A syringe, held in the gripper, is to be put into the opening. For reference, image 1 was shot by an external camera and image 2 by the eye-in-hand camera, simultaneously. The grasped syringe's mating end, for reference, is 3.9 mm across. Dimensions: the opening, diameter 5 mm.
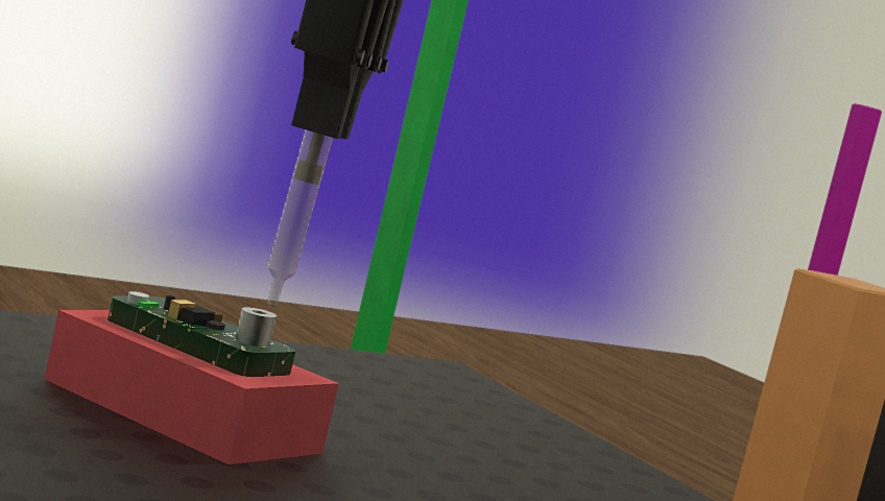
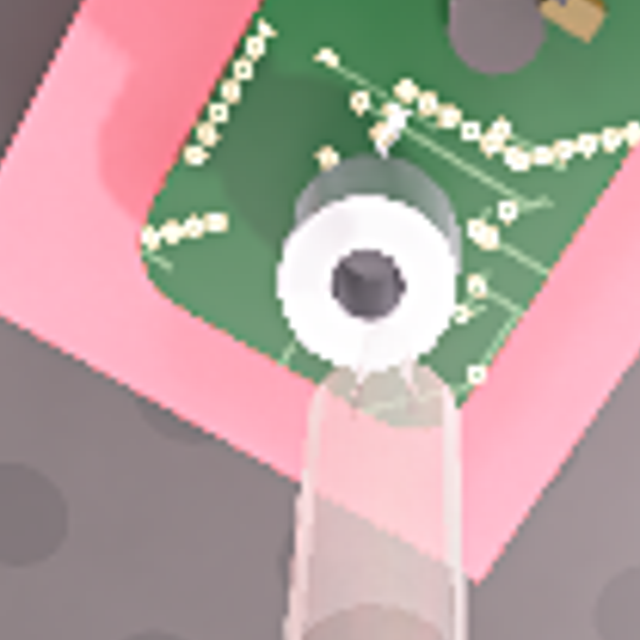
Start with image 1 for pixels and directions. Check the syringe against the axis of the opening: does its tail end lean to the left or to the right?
right
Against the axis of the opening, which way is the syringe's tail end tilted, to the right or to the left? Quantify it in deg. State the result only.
3° right
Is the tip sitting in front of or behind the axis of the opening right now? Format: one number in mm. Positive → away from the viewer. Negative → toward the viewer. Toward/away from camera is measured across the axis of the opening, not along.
0.8
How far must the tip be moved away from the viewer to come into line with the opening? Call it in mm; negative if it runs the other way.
-0.8
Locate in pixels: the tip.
(271, 305)
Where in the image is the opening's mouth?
(259, 312)
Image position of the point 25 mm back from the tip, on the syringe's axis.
(291, 233)
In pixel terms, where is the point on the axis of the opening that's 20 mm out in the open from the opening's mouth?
(272, 253)
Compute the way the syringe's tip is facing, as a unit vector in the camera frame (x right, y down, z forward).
[-0.27, 0.96, 0.10]
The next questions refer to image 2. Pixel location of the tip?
(386, 347)
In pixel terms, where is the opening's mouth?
(368, 285)
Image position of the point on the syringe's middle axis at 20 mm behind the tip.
(381, 479)
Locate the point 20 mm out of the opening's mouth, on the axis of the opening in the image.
(353, 394)
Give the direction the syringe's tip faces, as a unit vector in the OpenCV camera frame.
[0.00, -0.58, 0.82]
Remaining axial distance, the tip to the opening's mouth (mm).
2.9 mm
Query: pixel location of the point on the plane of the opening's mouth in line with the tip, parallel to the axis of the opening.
(387, 333)
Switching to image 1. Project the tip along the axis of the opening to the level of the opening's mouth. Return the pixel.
(269, 314)
